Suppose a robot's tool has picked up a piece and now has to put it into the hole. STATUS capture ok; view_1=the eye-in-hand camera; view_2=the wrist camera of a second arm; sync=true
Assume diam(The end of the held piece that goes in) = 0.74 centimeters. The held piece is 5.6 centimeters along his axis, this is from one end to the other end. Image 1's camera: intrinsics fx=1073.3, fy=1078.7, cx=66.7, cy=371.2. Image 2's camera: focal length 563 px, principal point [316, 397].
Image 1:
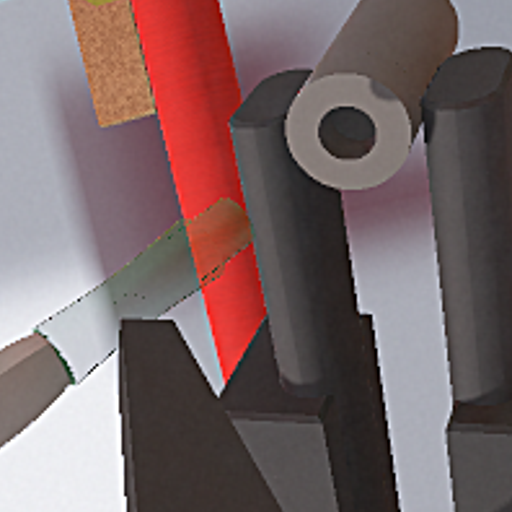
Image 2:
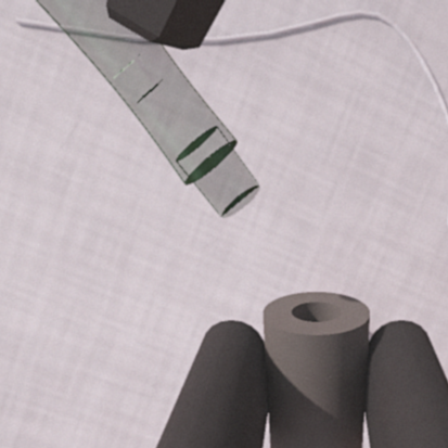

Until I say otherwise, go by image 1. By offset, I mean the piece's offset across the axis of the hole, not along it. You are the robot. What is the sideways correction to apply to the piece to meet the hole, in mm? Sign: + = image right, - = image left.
+7.0 mm

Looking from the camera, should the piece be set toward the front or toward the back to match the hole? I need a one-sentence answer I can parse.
It should be set toward the front.

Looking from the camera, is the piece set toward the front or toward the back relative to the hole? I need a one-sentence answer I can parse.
It is set toward the back.

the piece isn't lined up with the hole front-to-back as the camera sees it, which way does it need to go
forward, toward the camera

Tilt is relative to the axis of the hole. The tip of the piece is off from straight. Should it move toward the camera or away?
away

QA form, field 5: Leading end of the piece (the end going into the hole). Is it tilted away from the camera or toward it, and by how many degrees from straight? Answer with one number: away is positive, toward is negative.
-28°

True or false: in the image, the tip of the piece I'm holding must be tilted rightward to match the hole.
False

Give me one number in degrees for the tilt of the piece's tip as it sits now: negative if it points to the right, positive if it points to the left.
-20°
